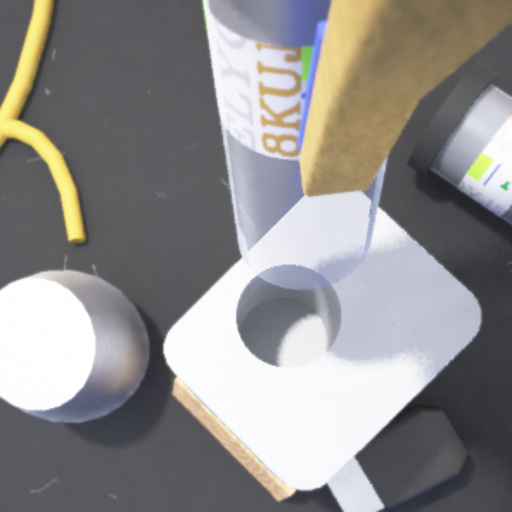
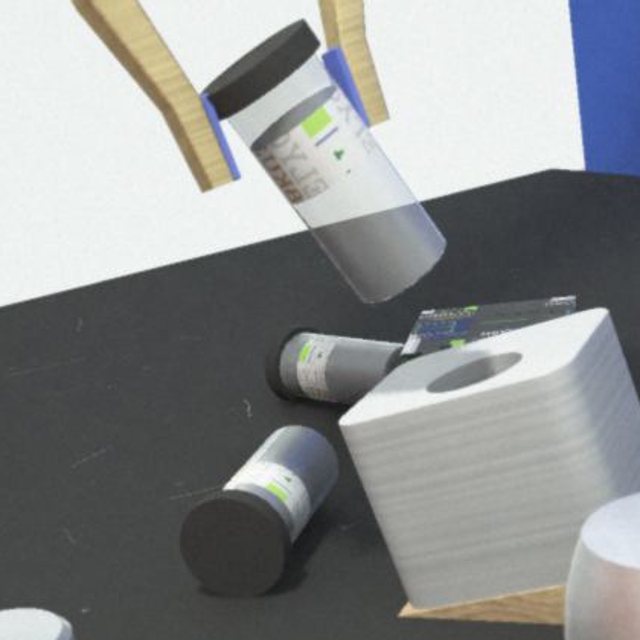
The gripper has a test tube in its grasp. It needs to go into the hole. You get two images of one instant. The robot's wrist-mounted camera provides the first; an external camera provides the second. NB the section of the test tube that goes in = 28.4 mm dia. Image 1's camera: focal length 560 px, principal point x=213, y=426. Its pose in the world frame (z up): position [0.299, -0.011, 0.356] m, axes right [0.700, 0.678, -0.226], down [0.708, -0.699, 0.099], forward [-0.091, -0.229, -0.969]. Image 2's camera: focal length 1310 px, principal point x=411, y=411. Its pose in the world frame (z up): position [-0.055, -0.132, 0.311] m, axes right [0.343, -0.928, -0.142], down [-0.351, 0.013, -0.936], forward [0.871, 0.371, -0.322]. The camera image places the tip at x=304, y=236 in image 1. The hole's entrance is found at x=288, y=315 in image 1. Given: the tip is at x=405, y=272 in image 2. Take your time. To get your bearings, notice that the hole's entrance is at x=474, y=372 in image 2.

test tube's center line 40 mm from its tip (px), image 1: x=307, y=58
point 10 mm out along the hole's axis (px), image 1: x=290, y=305
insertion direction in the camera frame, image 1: [0.07, 0.06, 1.00]
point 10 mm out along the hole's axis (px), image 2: x=462, y=339
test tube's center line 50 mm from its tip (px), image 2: x=297, y=123
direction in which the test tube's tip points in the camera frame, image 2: [0.56, 0.74, 0.38]
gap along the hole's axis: 33.7 mm
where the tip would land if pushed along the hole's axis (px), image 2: x=446, y=384
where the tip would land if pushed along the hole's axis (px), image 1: x=292, y=285
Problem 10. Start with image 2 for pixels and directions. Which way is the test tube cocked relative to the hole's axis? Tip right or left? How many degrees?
right, 14 degrees
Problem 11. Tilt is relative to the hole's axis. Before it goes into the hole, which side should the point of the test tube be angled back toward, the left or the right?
It should be angled back toward the left.
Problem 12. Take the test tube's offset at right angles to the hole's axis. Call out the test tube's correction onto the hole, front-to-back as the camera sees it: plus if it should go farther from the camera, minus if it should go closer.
+2.0 mm
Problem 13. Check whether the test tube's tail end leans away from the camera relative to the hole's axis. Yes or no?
no
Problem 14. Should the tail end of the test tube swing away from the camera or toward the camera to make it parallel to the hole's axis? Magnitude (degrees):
away, 11 degrees
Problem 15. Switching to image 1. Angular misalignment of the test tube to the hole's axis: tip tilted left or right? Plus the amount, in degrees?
right, 8 degrees
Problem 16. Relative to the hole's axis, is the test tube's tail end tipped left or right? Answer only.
left
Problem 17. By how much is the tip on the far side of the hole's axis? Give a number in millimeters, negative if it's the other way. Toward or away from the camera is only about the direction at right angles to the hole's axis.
8.6
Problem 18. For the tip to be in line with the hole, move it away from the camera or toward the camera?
toward
